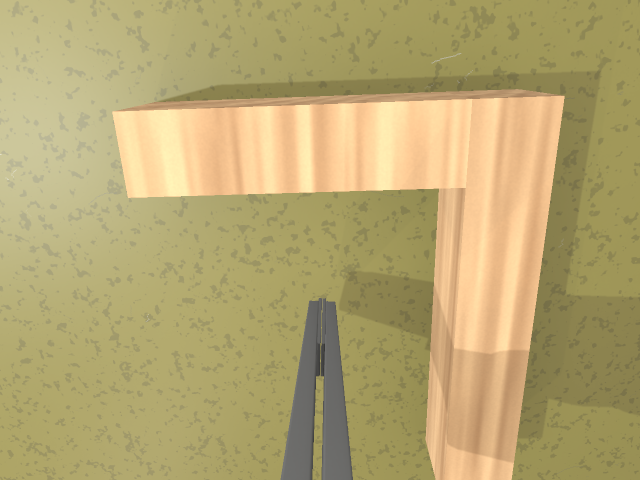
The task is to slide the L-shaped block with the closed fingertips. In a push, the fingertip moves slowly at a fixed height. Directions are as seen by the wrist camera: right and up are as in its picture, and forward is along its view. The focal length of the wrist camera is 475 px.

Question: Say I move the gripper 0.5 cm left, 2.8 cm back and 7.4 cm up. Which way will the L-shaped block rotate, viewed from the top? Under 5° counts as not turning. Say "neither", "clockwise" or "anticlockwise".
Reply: clockwise
